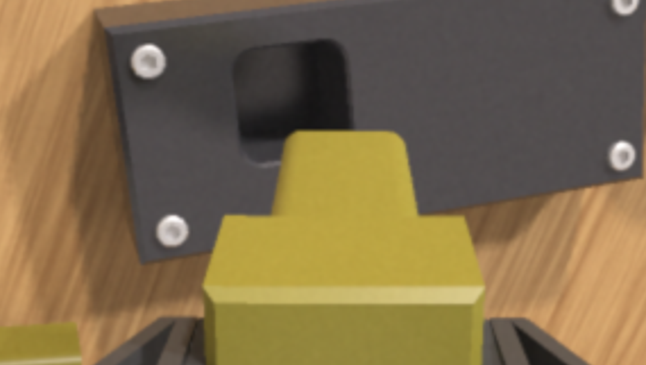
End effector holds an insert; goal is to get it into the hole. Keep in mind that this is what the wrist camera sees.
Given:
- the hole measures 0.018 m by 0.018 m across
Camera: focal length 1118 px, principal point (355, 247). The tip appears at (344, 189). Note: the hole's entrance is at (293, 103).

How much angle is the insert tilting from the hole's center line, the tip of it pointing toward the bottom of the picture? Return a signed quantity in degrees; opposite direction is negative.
0
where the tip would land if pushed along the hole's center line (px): (287, 130)
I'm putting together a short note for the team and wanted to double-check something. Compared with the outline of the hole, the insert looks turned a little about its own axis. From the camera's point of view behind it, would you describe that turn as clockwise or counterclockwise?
Clockwise
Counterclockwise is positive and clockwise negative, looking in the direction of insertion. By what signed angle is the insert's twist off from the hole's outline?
-5°
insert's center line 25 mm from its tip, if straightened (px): (407, 255)
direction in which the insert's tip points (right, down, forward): [-0.01, -0.35, 0.94]
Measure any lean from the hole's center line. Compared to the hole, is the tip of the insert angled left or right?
Right.
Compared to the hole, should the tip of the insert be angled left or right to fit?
Left.
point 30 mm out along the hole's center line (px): (348, 154)
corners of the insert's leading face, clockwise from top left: (283, 131), (406, 131), (403, 246), (285, 245)
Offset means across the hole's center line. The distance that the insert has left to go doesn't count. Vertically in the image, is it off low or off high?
Low
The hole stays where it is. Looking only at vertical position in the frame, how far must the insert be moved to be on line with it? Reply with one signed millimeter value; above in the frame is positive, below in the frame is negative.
+4.1 mm
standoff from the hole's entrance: 0.0321 m
